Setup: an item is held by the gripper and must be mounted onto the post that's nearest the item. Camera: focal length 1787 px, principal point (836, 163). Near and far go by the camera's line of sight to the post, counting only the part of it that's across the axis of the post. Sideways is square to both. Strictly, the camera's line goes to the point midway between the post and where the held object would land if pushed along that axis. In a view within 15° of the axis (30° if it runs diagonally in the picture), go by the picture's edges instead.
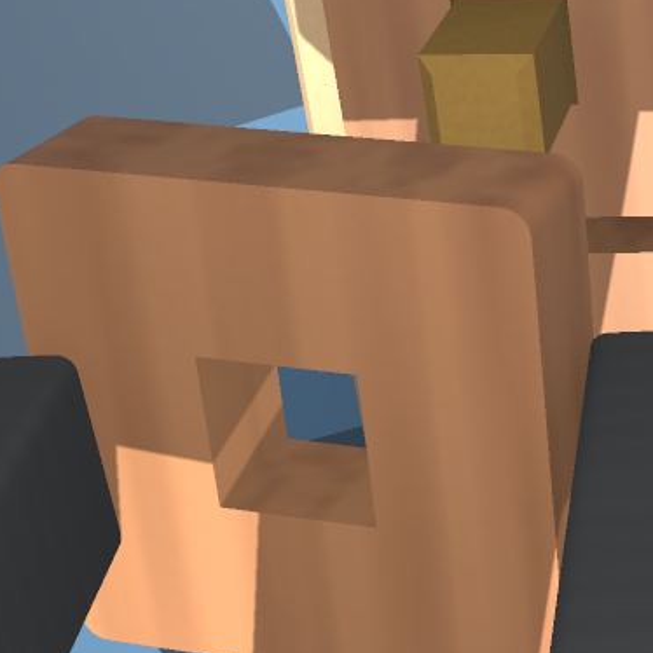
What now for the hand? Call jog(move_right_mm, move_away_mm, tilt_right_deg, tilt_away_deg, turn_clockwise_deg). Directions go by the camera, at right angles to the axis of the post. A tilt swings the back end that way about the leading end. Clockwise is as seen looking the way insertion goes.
jog(-1.3, -0.6, 10, -2, -1)

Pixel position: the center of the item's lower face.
(351, 376)

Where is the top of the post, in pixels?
(478, 114)

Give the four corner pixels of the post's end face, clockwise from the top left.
(431, 76), (515, 75), (525, 152), (442, 153)

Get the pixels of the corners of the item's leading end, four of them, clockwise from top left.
(74, 111), (583, 153), (615, 628), (157, 563)

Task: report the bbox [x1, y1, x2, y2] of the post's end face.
[431, 75, 525, 153]

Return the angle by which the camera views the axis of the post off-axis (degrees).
28.5°

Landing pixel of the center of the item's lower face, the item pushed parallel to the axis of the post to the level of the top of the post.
(488, 126)
